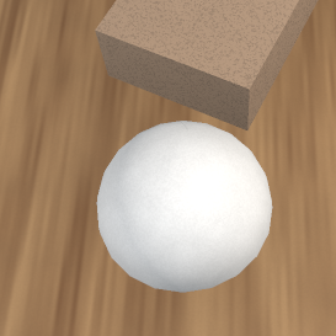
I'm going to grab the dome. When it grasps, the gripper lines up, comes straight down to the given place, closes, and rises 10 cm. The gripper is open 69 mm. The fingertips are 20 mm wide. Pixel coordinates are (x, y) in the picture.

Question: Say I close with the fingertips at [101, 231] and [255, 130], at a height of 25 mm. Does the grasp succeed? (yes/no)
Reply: no
